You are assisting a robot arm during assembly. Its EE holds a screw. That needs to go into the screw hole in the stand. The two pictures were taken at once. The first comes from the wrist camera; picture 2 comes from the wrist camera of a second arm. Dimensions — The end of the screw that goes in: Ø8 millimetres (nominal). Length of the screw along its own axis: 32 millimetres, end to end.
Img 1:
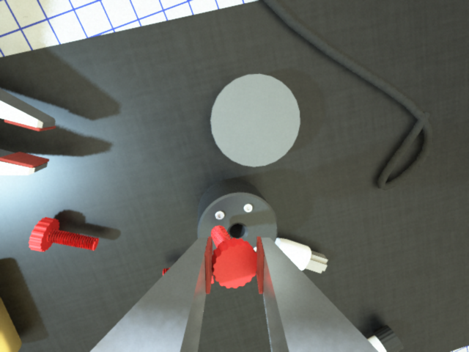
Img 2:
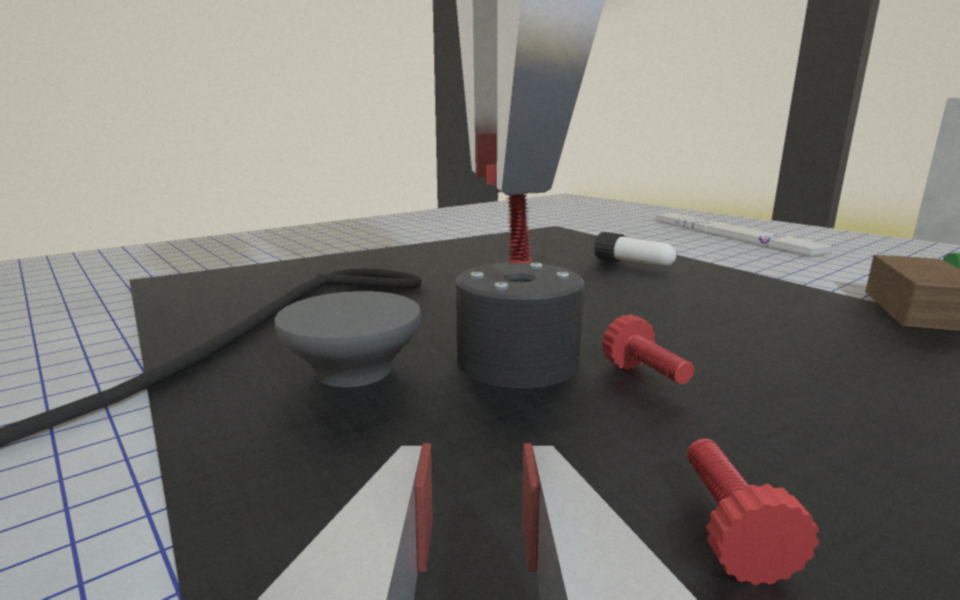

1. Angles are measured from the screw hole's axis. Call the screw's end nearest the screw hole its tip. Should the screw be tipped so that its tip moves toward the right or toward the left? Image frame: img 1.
Its tip should move toward the right.
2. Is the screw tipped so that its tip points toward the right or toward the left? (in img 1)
Its tip points toward the left.
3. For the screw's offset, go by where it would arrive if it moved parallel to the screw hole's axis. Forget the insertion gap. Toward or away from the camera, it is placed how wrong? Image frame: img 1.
Too much toward the camera
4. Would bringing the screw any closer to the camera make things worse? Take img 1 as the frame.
Yes
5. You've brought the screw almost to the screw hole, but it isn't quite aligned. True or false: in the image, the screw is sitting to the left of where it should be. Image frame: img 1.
True
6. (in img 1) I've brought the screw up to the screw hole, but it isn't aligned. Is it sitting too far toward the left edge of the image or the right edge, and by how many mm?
The left edge, 10.1 mm
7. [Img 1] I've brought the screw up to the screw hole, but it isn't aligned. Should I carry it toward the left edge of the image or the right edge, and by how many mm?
The right edge, 10.1 mm
